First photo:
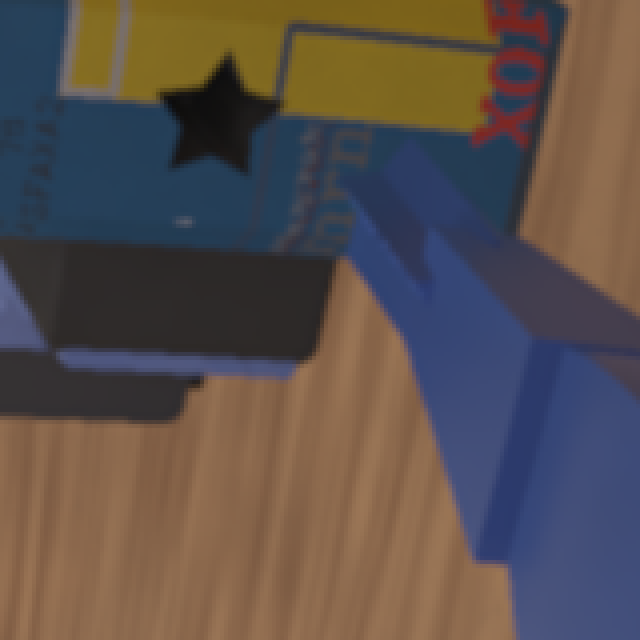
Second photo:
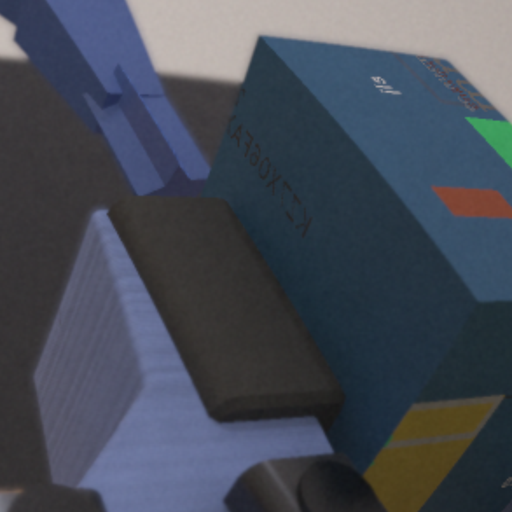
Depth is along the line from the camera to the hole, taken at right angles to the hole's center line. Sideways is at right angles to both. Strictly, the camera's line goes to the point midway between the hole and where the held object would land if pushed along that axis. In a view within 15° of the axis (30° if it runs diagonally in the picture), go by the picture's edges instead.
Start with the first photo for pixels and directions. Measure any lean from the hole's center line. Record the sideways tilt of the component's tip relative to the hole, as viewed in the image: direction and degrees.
Right, 5°
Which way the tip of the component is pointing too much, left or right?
It points too much to the right.
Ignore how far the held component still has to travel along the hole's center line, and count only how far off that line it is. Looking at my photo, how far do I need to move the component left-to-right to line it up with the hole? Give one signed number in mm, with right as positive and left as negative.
-6.6 mm
